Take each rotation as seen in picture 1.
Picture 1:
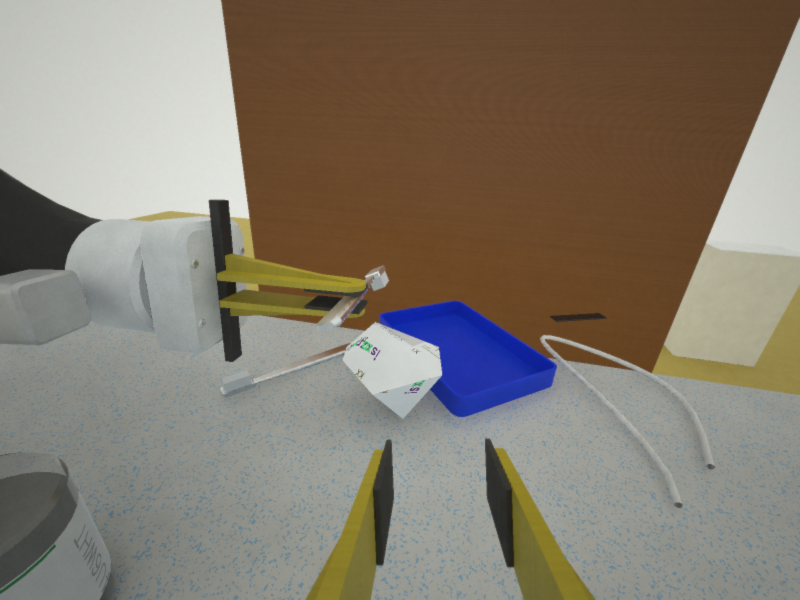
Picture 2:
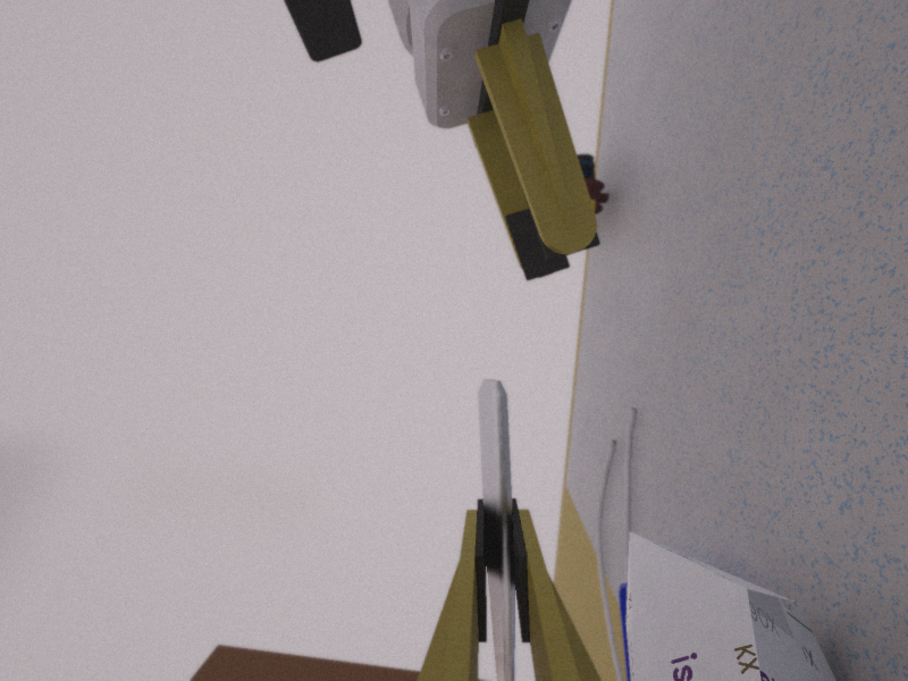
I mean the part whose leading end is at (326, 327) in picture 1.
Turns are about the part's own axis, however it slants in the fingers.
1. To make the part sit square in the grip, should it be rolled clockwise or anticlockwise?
clockwise
